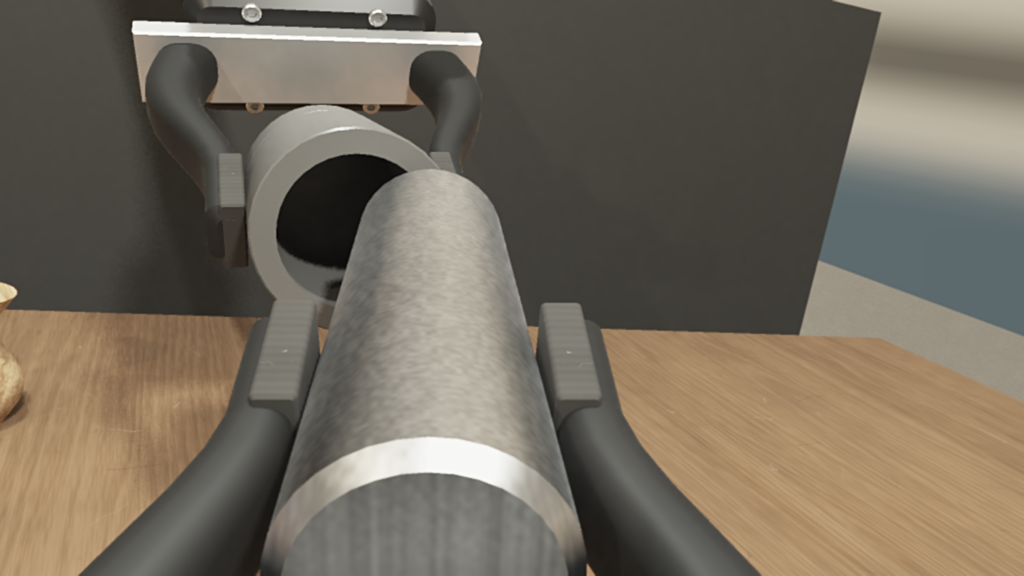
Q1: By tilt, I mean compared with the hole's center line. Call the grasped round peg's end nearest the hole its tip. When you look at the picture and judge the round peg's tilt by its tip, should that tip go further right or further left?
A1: The tip should go further left.
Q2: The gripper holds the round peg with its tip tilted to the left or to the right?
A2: The tip is tilted to the right.
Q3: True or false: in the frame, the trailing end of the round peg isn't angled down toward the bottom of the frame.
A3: False
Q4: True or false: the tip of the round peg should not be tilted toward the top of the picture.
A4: True
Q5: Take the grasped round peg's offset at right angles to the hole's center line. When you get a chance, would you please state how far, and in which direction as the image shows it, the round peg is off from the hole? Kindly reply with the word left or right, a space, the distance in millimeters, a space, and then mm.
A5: right 14.2 mm
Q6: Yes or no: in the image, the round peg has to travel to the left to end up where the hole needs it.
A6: Yes
